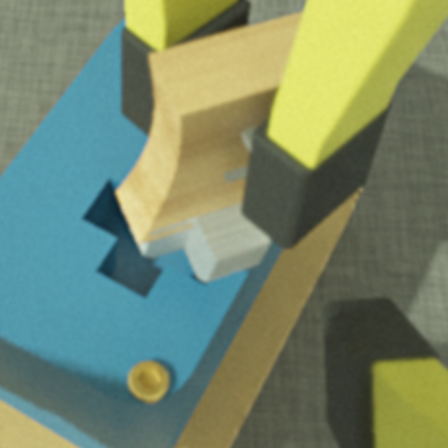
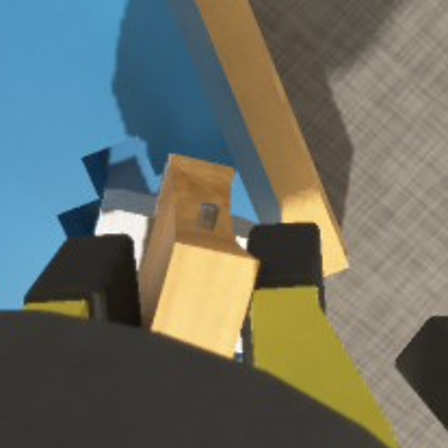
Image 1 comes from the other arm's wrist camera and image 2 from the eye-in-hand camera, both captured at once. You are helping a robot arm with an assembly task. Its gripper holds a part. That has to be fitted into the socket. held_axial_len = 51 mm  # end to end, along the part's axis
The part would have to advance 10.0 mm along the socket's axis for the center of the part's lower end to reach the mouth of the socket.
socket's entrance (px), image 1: (155, 229)
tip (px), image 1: (194, 224)
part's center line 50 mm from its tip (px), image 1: (259, 61)
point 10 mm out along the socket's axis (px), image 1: (158, 202)
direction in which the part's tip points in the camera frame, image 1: [-0.09, 0.53, 0.85]
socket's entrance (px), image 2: (139, 214)
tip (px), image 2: (176, 223)
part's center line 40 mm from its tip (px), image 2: (182, 327)
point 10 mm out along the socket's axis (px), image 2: (132, 236)
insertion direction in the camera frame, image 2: [-0.07, -0.17, 0.98]
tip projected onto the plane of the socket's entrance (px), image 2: (180, 201)
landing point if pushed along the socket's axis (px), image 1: (189, 250)
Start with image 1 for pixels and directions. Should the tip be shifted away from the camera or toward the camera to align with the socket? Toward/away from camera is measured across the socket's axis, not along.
away
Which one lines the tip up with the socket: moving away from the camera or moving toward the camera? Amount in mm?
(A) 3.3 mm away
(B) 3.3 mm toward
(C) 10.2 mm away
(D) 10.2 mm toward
A
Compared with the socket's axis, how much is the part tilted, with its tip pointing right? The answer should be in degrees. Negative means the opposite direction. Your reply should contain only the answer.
-6
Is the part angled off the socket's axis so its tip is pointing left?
yes
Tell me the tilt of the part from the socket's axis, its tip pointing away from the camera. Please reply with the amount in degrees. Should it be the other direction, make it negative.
2
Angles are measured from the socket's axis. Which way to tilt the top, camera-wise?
Away from the camera.
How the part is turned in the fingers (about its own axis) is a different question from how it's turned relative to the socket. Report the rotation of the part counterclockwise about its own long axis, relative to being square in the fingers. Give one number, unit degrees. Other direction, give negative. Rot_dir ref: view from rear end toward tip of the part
-20
